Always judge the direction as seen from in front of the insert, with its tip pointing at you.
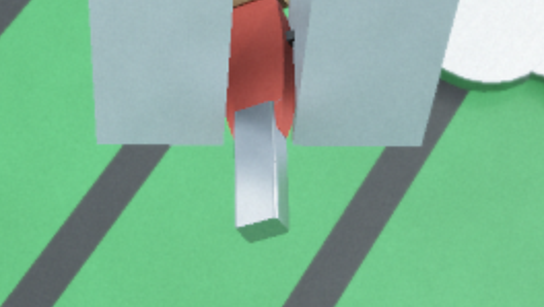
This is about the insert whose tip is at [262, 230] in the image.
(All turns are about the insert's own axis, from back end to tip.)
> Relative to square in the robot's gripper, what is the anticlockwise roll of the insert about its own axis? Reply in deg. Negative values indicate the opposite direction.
+29
